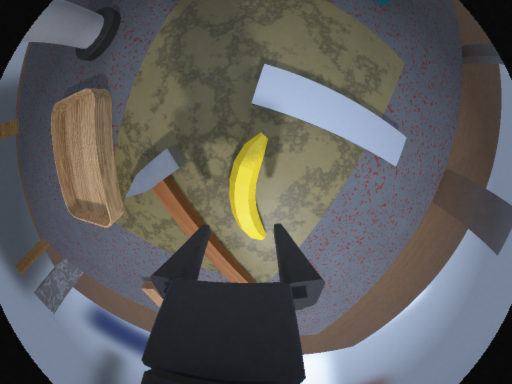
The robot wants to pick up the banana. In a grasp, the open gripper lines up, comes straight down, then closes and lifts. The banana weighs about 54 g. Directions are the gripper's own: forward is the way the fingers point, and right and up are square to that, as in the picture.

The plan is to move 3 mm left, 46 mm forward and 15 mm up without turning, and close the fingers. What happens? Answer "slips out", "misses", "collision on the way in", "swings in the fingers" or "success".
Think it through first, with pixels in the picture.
Open fingertips: (215, 195) and (267, 194)
Their height above the table: 8 mm
Way in: clear.
The fingers overlap it by 17 mm from their tips.
Width at the pads: 29 mm
Once gripped, the pads press on it head-on.
Weight: about 54 g
Center of mass: (247, 195), 5 mm horizontally from the middle of where it's gripped
The pads can hold that.
Answer: success
